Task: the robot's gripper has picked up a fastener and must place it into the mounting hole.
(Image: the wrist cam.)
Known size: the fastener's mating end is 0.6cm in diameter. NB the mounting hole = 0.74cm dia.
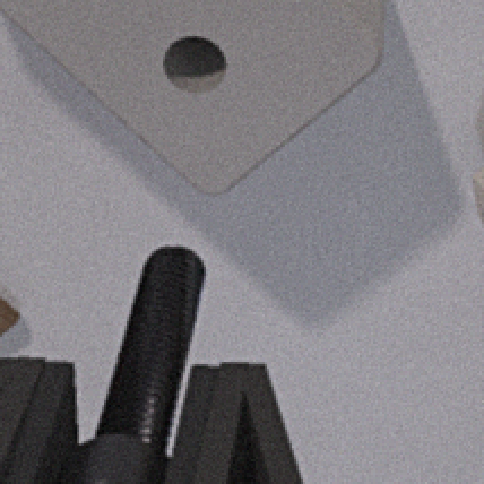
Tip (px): (175, 270)
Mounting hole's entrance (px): (195, 65)
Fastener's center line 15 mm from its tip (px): (148, 374)
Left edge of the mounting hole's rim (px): (164, 56)
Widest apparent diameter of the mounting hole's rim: 64 px
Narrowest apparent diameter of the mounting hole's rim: 57 px
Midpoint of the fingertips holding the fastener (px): (136, 433)
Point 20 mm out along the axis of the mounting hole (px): (168, 151)
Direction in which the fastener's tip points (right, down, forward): [0.01, -0.36, 0.93]
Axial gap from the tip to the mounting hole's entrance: 37 mm
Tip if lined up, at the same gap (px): (140, 242)
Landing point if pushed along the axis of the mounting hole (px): (222, 88)
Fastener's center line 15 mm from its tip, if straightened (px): (148, 373)
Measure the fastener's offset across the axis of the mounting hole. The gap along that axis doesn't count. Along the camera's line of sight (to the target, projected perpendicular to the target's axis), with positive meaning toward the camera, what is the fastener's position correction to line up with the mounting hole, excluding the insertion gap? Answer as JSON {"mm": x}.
{"mm": 2}
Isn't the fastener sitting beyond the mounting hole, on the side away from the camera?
Yes
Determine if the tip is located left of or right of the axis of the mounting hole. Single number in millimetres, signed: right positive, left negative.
4
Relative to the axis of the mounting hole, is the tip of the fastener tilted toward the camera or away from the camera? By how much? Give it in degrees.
0.6° toward
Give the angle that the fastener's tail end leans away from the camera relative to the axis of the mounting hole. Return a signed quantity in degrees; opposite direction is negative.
0.6
